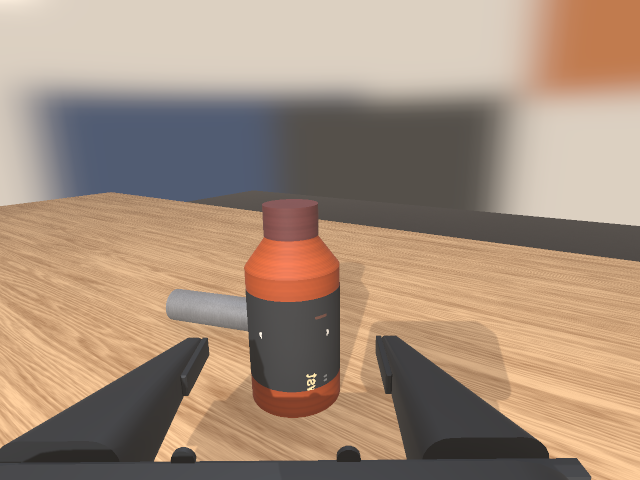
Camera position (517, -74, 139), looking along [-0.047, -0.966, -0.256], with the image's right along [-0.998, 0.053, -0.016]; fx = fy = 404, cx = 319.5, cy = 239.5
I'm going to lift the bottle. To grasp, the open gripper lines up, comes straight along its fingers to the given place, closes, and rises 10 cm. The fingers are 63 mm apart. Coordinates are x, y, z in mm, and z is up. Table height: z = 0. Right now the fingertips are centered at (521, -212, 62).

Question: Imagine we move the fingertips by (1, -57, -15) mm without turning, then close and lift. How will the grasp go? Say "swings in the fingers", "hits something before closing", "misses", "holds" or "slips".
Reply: holds

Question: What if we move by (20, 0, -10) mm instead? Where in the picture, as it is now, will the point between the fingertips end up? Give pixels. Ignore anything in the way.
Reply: (240, 370)

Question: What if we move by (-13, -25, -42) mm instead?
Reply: (324, 398)

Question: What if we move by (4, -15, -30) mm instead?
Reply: (286, 389)

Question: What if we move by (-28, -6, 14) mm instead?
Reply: (364, 301)

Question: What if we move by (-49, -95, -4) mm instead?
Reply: (374, 268)

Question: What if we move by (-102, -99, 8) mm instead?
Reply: (457, 245)

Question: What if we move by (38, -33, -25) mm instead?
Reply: (213, 361)
